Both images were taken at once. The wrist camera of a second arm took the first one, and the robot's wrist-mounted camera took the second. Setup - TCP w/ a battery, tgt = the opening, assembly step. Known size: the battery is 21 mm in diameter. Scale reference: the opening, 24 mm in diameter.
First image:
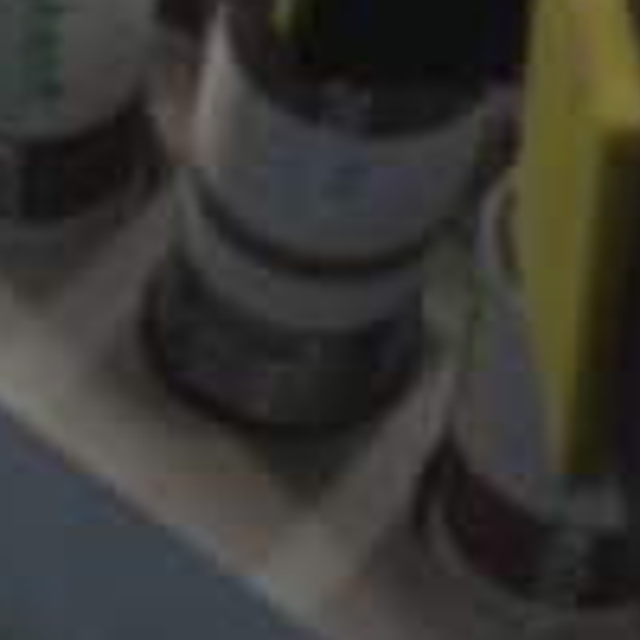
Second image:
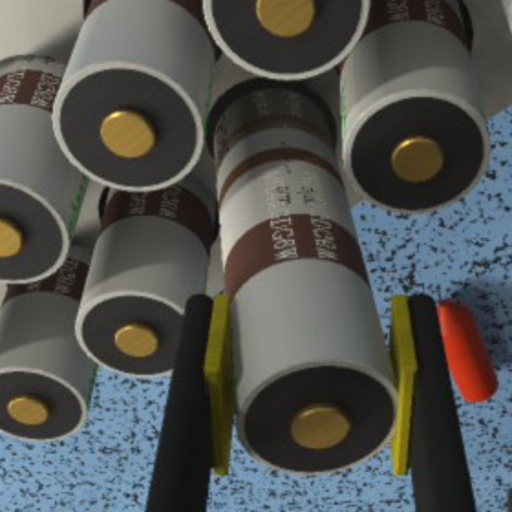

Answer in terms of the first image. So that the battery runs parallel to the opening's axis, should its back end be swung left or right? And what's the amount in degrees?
5.2 degrees left
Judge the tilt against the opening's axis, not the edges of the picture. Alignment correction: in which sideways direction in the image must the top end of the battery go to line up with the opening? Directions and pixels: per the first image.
Left
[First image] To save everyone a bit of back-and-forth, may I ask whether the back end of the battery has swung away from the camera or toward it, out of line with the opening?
Toward
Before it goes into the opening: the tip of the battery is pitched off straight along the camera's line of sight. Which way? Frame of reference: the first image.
Away from the lens
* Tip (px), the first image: (281, 316)
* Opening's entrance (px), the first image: (282, 325)
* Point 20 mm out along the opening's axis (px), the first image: (299, 164)
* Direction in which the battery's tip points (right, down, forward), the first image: [-0.10, 0.61, 0.79]
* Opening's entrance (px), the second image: (271, 136)
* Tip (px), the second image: (272, 141)
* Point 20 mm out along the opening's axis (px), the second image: (267, 203)
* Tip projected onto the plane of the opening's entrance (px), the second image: (272, 137)
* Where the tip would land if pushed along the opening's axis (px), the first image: (280, 326)
